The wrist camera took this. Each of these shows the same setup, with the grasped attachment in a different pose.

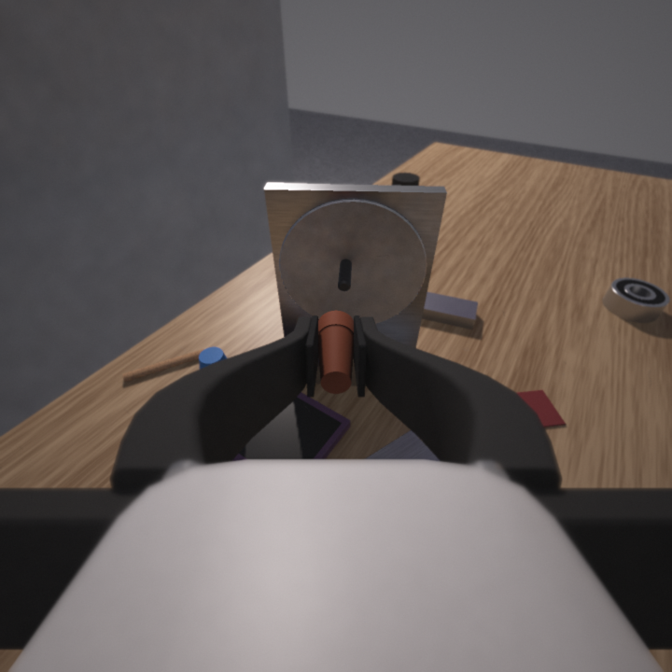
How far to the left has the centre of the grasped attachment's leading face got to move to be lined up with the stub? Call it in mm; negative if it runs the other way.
-2.0
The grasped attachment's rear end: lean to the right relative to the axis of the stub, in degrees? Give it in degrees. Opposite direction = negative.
3
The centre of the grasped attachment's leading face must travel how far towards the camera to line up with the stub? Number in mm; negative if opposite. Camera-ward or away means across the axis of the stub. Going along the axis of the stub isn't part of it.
-0.1
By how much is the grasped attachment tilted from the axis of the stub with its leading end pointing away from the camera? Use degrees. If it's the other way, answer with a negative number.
7
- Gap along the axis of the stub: 27.5 mm

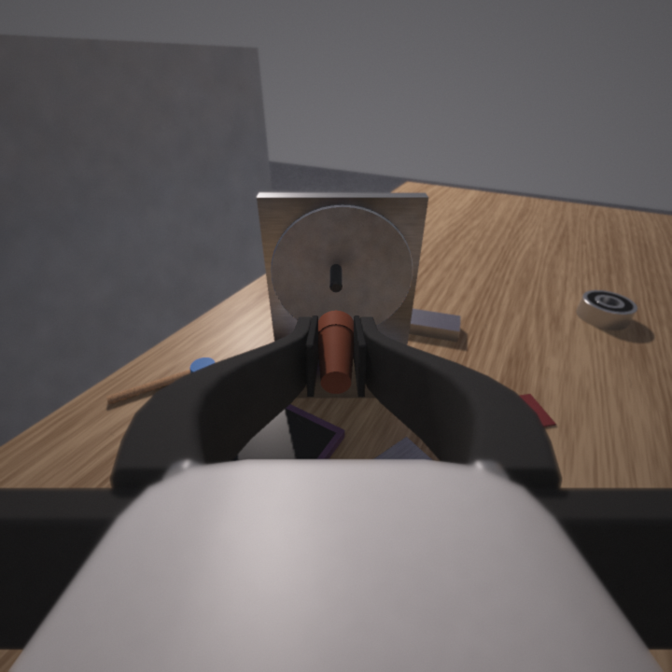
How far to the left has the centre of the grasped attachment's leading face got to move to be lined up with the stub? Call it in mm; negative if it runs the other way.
0.0
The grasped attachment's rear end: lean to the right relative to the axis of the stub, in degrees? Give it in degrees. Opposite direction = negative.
0
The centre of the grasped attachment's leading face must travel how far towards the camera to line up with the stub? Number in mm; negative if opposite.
0.0
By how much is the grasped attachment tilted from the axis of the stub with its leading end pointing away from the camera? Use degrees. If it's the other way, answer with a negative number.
0
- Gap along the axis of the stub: 31.6 mm
